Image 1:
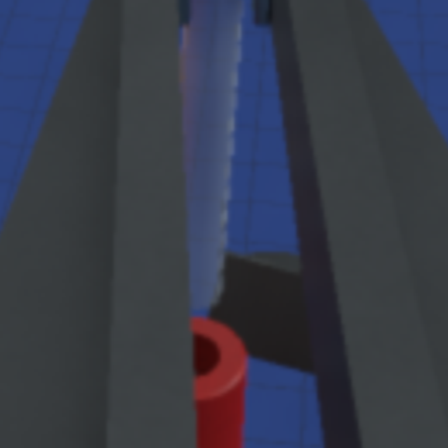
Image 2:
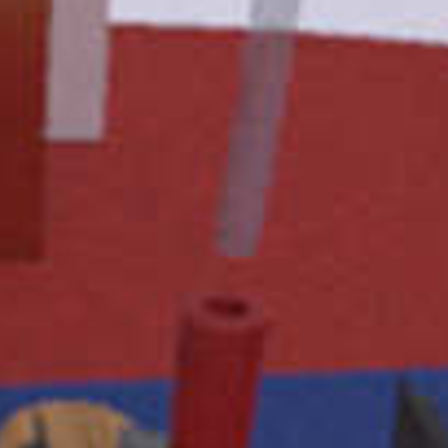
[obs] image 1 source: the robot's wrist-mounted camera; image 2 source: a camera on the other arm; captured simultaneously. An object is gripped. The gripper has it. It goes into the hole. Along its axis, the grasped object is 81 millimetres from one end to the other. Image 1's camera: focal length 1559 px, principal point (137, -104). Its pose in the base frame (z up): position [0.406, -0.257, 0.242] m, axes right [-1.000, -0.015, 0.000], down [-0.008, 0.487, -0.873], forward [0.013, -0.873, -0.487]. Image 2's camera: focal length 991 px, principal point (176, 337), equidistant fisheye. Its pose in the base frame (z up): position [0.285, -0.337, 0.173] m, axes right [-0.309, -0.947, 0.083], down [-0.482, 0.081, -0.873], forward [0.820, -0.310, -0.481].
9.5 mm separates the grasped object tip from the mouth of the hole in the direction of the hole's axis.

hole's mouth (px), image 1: (190, 354)
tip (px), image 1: (194, 291)
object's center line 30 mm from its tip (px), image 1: (209, 66)
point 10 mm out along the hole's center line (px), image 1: (192, 289)
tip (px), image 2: (234, 248)
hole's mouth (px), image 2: (225, 307)
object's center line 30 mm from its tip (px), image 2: (270, 42)
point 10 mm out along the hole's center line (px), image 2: (233, 244)
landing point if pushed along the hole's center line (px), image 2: (227, 308)
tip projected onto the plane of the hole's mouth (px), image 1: (193, 353)
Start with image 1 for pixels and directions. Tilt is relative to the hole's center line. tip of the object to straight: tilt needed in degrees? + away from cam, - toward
+2.2°
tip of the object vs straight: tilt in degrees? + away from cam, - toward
-2.2°
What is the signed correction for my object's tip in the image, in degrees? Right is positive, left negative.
1.8°
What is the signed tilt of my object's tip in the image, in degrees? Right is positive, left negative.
-1.8°
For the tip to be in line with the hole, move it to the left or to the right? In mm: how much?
0 mm
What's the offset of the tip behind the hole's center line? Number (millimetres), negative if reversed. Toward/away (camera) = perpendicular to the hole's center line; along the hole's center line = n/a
0
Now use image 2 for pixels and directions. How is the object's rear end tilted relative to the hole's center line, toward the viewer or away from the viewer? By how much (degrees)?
toward, 0.9 degrees
